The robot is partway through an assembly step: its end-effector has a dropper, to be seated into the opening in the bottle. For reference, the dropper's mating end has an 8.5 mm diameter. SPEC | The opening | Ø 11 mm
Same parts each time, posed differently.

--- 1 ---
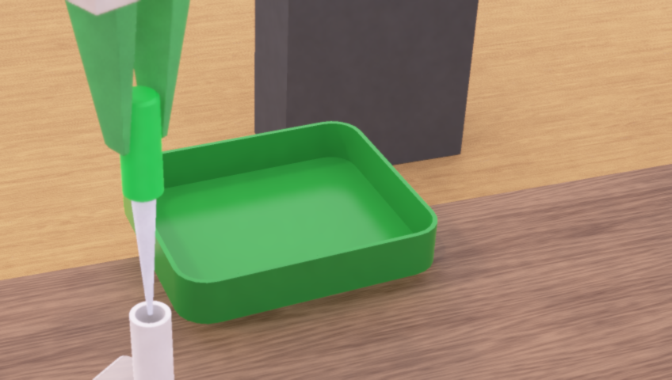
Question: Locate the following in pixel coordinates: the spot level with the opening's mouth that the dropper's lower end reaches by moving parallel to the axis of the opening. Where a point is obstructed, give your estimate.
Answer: (150, 313)
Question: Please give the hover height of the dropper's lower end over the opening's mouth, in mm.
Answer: 0.2 mm

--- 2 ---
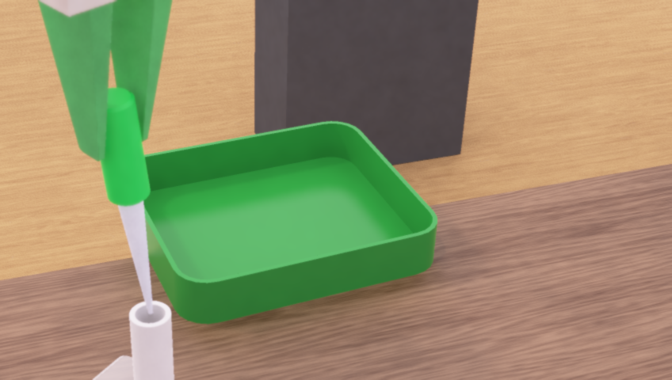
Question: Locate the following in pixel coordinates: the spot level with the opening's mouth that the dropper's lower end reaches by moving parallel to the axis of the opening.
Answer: (151, 329)
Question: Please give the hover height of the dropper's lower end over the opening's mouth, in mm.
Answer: 7.5 mm

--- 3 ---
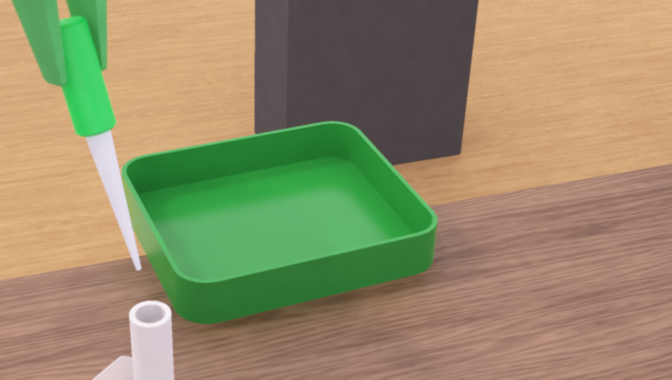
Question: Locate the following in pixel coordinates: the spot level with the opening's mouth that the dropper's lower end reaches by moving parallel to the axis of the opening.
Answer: (141, 319)
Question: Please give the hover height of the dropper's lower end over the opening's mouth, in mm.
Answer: 22.3 mm

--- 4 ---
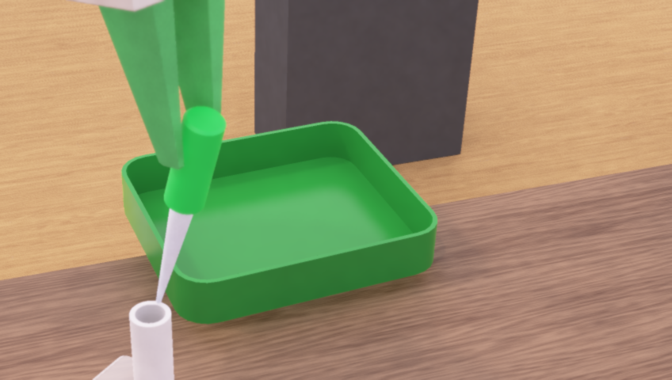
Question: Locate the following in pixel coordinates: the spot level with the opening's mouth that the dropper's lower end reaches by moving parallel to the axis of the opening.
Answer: (158, 303)
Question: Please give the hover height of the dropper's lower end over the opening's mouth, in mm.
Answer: 0.8 mm

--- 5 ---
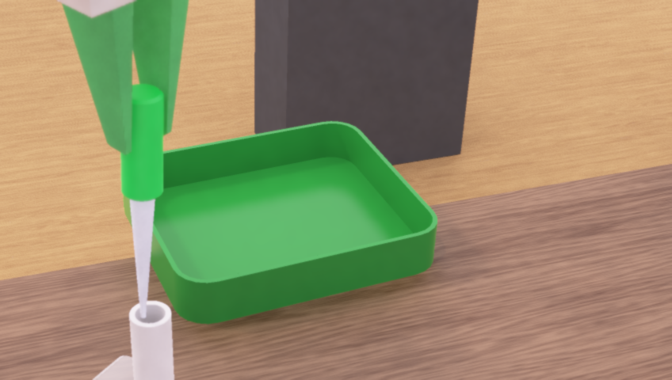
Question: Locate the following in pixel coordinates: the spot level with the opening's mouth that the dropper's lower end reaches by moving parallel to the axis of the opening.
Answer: (143, 319)
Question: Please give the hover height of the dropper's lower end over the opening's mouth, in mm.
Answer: 1.5 mm

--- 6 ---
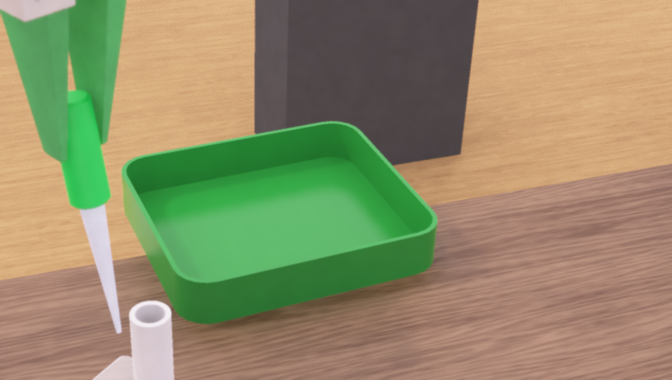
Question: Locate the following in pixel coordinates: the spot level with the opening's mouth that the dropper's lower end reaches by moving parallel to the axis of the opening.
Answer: (119, 332)
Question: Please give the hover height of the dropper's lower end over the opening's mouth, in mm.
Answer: 0.3 mm

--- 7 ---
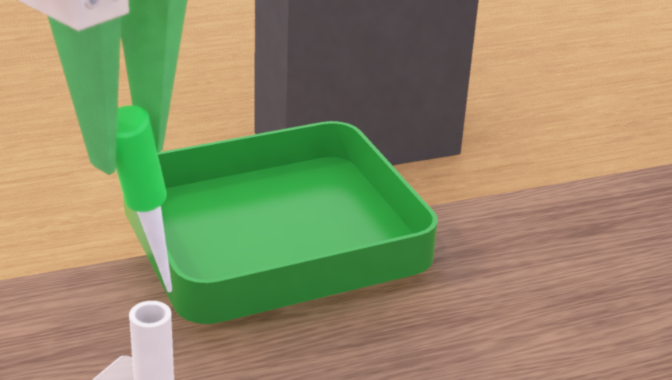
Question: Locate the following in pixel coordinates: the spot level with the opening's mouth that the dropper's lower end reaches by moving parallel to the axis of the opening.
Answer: (170, 301)
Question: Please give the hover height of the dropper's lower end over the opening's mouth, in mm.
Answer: 5.2 mm
